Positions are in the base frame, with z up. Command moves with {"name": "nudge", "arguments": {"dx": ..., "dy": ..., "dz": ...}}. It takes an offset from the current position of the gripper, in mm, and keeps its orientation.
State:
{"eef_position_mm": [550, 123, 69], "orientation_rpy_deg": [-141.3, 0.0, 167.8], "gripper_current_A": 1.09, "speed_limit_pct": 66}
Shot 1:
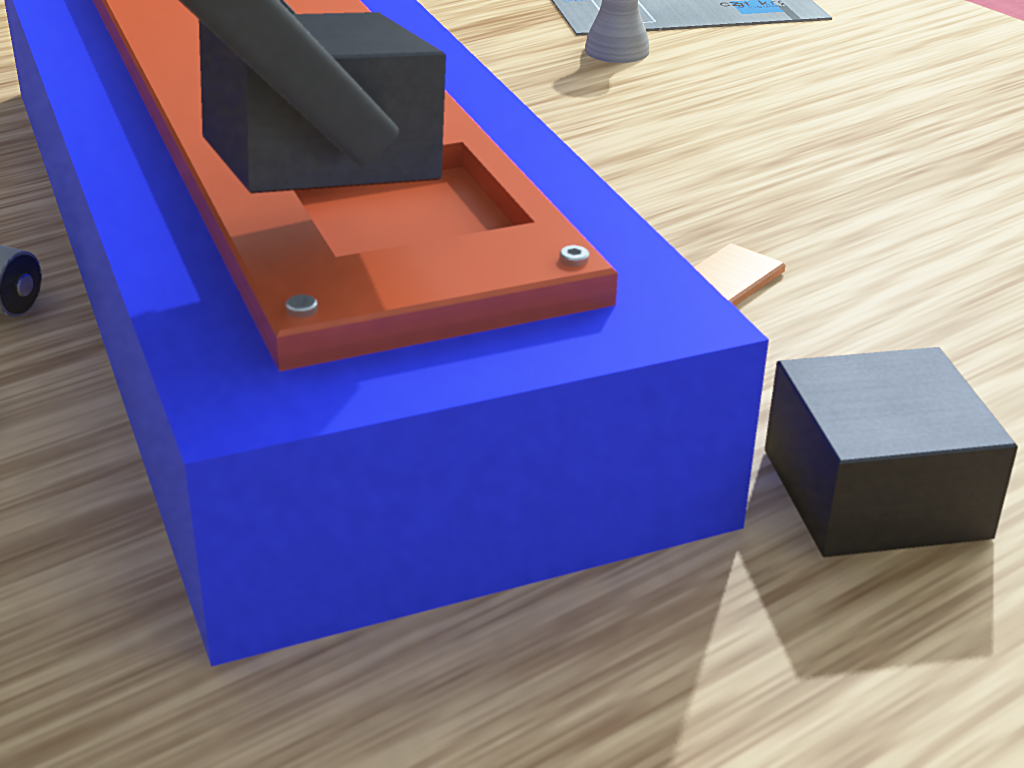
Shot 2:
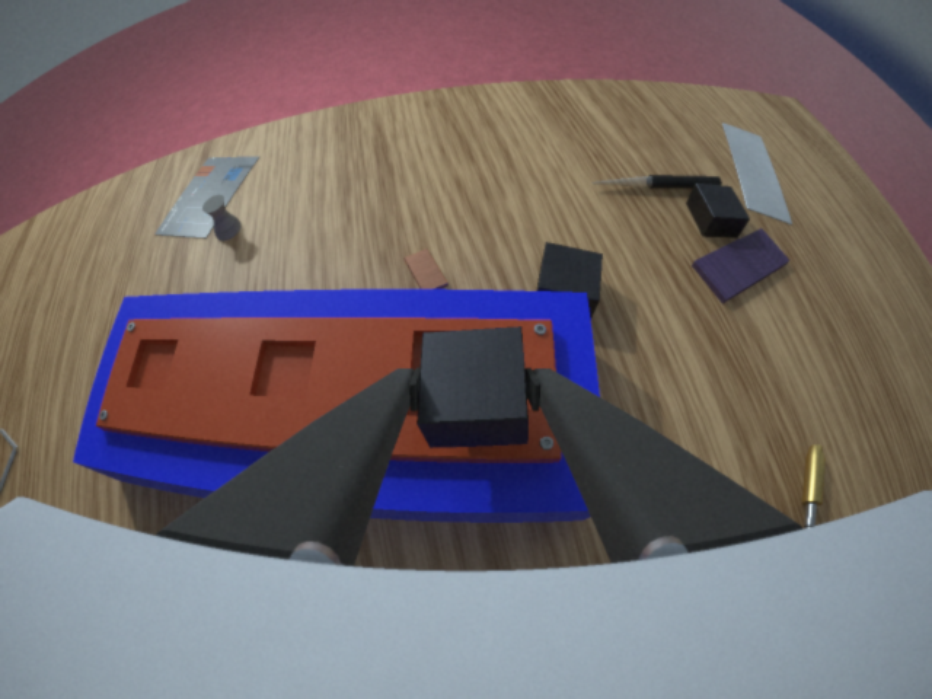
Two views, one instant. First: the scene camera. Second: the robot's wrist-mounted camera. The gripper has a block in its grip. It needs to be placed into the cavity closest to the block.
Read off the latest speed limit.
66%
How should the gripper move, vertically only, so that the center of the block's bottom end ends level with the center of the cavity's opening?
{"name": "nudge", "arguments": {"dx": 0, "dy": 0, "dz": -13}}
